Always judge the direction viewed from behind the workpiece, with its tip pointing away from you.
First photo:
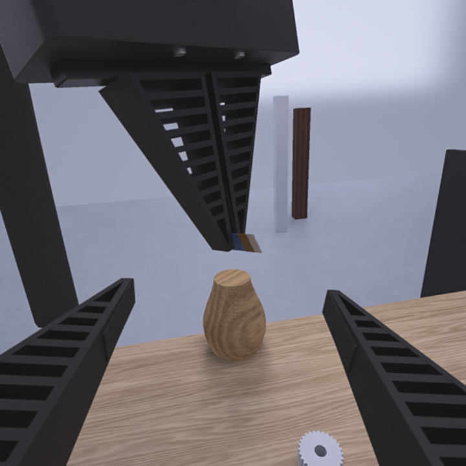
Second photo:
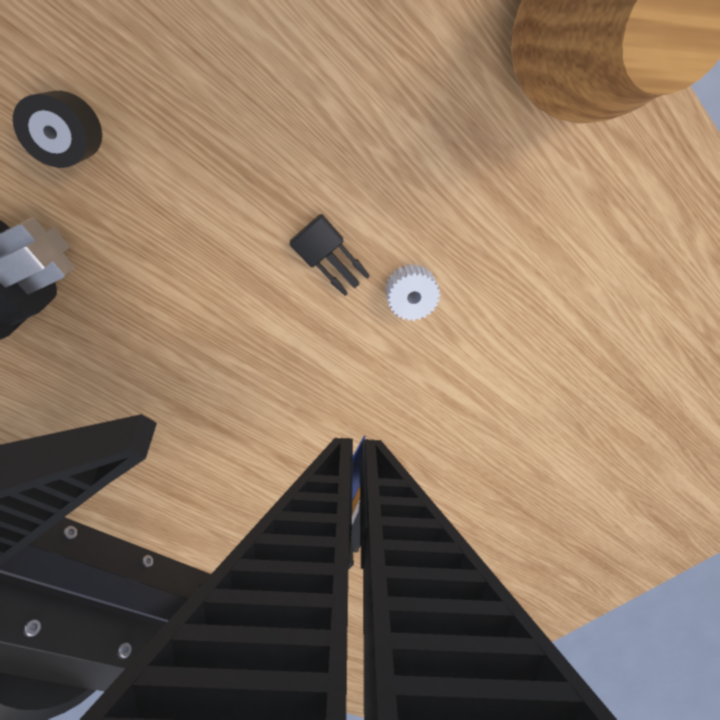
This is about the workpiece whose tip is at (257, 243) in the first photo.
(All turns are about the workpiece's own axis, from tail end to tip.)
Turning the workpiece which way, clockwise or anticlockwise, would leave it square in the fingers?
Anticlockwise
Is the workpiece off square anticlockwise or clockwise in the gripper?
Clockwise
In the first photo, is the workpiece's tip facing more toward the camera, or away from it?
Toward
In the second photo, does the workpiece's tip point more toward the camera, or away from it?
Away
